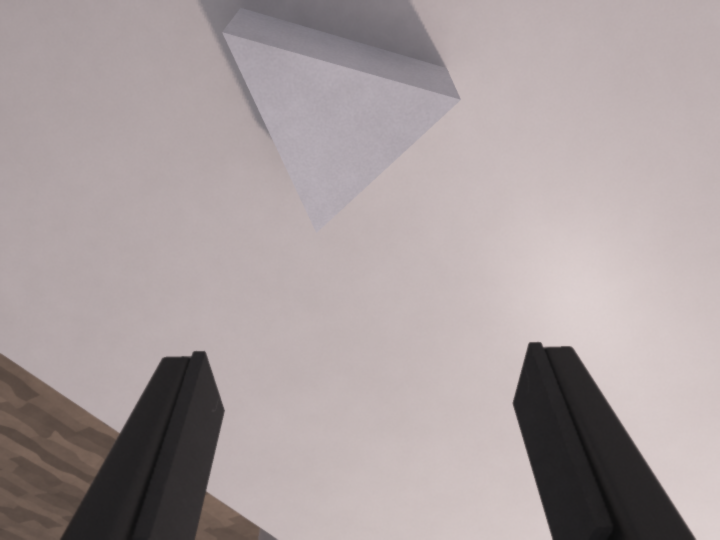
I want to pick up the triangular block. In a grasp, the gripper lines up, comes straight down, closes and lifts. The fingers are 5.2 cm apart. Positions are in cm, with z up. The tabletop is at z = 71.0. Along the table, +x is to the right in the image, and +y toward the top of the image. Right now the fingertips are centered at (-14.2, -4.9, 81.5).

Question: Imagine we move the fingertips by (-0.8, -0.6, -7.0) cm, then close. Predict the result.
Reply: The fingers miss it, and close on air.
